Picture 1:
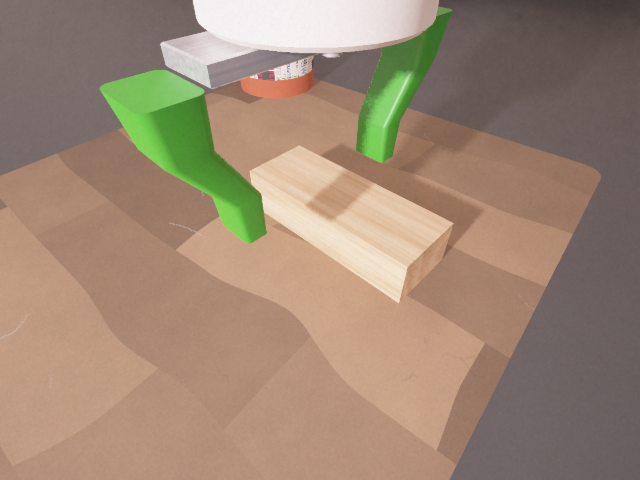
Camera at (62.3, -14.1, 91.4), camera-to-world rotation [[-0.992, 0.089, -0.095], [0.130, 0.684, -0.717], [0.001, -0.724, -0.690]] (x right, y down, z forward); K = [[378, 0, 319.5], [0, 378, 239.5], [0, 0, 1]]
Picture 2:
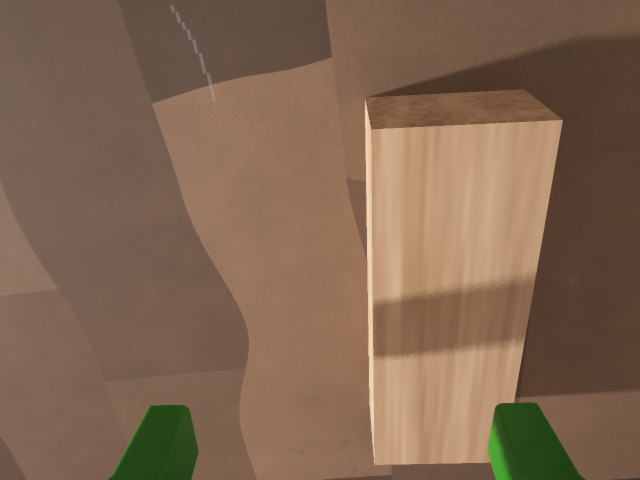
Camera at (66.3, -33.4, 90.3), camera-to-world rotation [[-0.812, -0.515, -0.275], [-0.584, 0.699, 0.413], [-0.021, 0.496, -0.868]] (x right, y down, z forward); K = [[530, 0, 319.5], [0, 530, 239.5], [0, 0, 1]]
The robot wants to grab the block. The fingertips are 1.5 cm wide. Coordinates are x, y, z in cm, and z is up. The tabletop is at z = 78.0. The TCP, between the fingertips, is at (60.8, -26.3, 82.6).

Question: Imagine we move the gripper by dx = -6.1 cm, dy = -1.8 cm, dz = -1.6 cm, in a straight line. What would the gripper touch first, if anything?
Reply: Nothing

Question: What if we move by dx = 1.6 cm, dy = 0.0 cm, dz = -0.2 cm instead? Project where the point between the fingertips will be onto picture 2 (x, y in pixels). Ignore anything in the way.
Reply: (277, 390)
